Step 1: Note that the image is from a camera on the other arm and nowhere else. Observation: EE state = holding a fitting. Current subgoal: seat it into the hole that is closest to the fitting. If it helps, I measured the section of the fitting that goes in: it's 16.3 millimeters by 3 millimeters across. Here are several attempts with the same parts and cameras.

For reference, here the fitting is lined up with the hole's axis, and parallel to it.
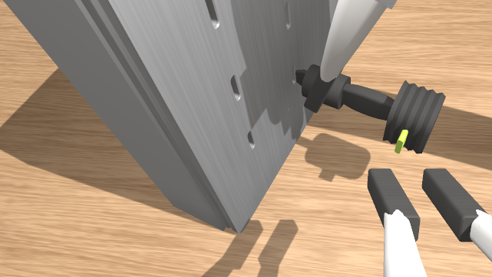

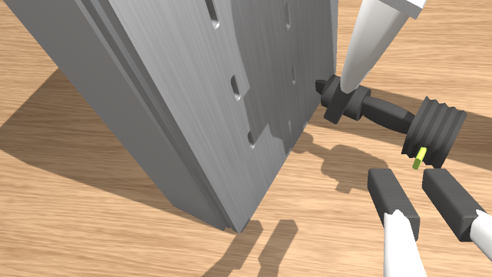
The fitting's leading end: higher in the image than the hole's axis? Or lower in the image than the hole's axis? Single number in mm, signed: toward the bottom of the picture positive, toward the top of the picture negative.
1.3
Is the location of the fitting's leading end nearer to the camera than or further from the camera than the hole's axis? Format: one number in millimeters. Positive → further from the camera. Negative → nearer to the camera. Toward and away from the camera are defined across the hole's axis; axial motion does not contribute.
2.2
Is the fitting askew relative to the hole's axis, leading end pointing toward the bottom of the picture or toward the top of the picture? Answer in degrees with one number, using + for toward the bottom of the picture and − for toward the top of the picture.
-2.5
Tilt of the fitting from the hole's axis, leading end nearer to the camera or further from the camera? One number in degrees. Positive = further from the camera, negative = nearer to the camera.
1.7

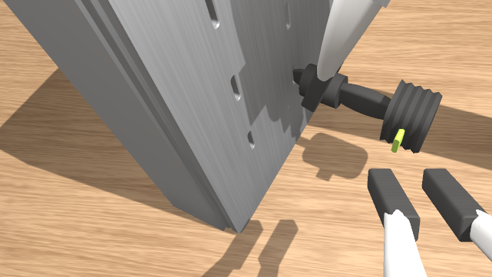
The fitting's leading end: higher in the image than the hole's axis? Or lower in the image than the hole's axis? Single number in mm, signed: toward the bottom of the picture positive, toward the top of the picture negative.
0.1
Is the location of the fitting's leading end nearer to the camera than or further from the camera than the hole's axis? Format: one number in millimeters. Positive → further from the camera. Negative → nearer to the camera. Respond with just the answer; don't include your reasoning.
0.0
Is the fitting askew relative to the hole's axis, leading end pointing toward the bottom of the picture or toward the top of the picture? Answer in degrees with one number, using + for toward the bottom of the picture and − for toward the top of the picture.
-0.2
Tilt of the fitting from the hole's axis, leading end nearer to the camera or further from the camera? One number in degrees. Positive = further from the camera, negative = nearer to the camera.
0.2

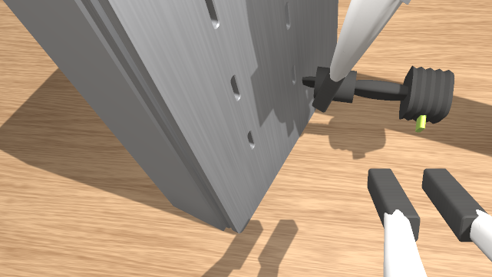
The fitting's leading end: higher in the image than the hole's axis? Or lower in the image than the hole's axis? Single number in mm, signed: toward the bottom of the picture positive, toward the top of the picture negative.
1.6
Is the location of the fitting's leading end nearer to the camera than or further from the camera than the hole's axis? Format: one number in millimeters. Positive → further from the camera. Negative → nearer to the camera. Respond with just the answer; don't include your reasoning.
2.4
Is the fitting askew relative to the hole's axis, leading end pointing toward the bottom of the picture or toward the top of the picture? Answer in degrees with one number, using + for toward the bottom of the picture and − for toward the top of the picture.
12.7
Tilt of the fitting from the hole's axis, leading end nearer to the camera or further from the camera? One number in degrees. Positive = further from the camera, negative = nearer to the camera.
-13.6

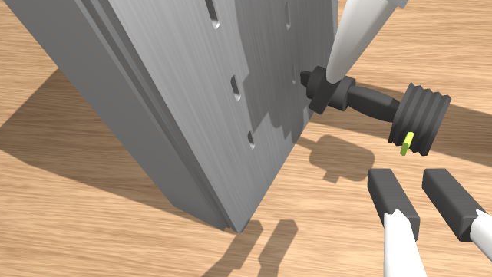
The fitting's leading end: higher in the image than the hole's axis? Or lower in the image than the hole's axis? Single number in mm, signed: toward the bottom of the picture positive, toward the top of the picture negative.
0.0
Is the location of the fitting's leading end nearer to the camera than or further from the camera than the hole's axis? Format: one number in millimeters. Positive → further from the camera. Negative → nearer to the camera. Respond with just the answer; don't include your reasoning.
0.0
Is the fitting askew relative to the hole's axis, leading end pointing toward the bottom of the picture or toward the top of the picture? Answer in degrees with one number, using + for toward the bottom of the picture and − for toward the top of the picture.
-0.1
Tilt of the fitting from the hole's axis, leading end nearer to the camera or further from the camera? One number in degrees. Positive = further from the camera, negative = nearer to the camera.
-0.2

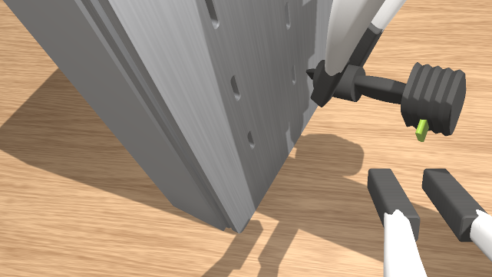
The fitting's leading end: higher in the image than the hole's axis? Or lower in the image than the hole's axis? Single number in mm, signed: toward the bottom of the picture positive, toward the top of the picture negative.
-3.7
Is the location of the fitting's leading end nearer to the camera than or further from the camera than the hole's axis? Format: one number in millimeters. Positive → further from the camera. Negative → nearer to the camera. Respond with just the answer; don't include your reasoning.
-5.2
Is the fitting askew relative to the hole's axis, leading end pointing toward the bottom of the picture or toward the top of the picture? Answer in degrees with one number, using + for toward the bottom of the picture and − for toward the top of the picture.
6.8
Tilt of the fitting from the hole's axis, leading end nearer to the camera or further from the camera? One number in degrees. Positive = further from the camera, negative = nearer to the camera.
9.9
